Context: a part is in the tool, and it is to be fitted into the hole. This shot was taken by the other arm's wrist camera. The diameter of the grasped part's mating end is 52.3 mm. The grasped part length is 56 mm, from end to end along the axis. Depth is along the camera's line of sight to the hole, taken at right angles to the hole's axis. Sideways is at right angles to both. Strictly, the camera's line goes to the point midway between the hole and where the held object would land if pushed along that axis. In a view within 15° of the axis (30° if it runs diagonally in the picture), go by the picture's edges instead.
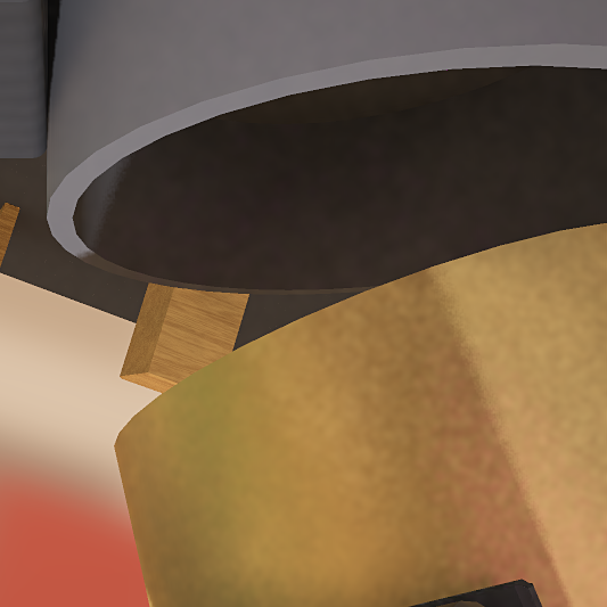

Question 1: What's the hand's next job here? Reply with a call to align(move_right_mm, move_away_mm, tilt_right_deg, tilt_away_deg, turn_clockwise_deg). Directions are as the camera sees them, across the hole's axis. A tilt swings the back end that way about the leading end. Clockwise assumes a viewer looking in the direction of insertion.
align(0.1, -3.6, -18, 4, 0)
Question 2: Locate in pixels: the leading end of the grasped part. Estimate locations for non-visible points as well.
(374, 371)
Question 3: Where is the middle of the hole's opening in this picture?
(367, 217)
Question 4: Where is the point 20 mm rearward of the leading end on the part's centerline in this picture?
(461, 576)
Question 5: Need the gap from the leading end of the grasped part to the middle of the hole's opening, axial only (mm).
14 mm
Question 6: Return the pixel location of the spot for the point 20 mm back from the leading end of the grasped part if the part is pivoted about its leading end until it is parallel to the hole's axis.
(385, 584)
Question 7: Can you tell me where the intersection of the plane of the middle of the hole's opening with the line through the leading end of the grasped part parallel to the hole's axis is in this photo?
(366, 229)
